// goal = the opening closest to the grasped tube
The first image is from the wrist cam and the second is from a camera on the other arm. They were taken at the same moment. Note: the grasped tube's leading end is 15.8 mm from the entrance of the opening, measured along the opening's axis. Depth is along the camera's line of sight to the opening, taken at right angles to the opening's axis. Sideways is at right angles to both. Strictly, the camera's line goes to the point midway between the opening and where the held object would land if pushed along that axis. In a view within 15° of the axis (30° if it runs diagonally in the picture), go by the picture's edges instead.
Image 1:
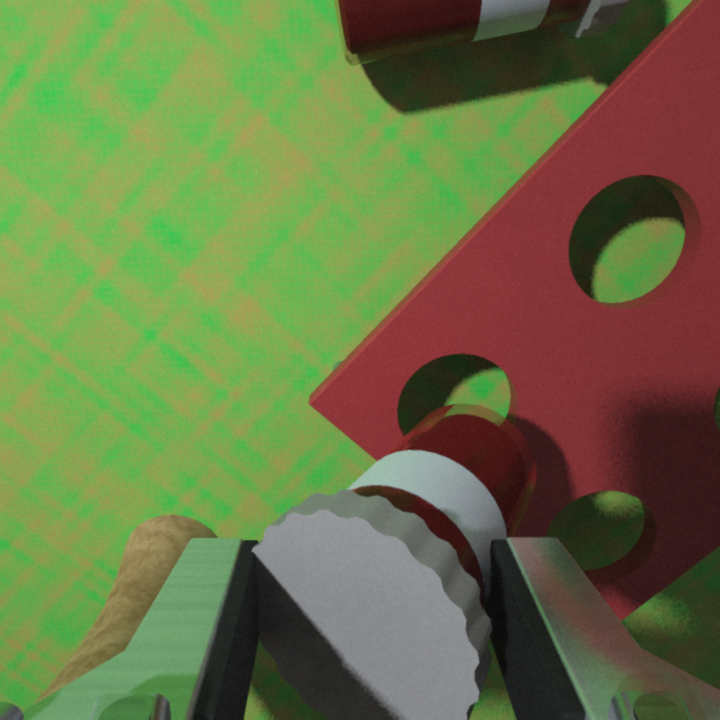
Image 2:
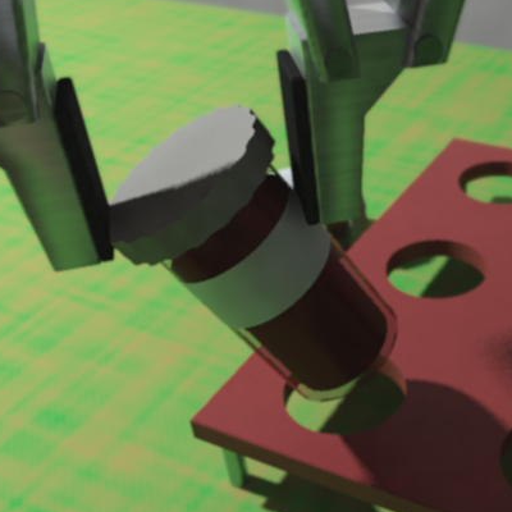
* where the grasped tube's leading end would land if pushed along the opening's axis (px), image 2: (350, 403)
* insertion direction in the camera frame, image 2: [0.02, 0.78, 0.62]
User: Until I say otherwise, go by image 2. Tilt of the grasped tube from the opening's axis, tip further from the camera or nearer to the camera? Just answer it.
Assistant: further
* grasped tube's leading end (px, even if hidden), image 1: (471, 462)
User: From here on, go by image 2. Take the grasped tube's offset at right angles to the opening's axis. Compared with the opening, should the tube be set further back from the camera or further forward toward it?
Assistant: Further back
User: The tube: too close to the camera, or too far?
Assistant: Too close
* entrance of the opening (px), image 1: (457, 410)
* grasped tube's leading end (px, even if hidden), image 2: (346, 351)
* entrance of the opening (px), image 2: (344, 389)
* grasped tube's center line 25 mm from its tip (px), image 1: (430, 520)
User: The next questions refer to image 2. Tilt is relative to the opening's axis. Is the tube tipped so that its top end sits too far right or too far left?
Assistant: left
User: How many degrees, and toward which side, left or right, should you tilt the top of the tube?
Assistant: 29.2 degrees, right
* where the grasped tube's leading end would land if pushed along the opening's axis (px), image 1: (457, 429)
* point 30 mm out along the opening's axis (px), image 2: (334, 285)
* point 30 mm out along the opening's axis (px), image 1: (489, 477)
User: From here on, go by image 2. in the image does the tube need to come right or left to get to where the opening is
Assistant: left
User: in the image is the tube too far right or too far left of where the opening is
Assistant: too far right
